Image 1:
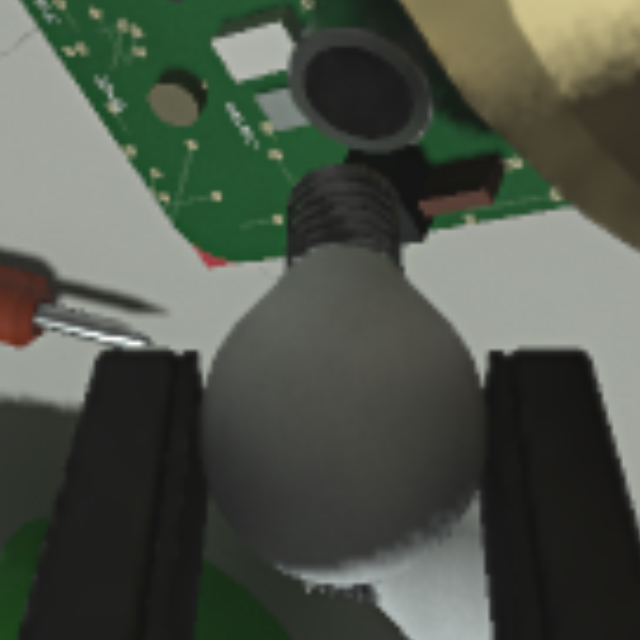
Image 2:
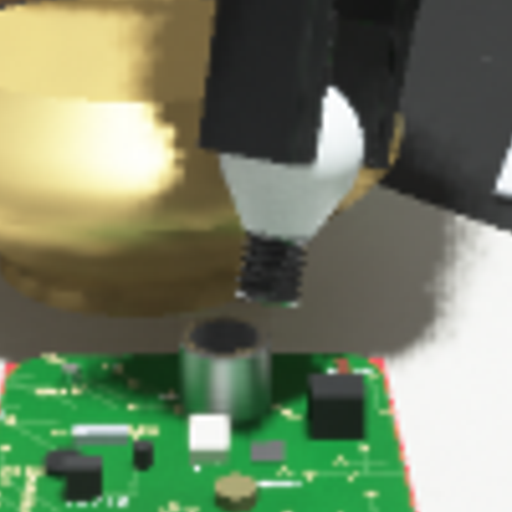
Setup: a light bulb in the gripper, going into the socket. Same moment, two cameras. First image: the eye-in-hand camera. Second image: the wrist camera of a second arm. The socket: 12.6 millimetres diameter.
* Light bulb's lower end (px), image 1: (343, 201)
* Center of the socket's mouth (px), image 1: (357, 93)
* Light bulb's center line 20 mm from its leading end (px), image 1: (343, 357)
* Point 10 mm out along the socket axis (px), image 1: (325, 154)
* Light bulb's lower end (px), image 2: (266, 299)
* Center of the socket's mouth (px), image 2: (225, 336)
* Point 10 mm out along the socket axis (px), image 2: (225, 286)
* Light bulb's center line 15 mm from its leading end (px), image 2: (280, 215)
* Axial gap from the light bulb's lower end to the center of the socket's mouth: 9 mm
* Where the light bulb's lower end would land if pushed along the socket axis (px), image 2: (266, 342)
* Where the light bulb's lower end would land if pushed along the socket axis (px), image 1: (369, 148)

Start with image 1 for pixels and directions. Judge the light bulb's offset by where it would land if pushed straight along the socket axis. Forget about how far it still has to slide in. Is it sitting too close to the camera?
No

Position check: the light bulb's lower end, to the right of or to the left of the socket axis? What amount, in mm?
4 mm right

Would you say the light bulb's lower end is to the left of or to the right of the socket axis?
Right

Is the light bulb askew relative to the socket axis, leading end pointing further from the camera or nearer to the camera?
Further

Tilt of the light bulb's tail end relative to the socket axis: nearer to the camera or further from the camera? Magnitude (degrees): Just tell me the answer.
7 degrees nearer

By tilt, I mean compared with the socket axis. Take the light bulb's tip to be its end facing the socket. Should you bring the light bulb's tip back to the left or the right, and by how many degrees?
The right, 18°

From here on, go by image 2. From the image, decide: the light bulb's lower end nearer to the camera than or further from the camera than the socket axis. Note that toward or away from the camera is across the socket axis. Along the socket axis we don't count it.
Nearer

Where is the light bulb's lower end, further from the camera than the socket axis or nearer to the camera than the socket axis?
Nearer
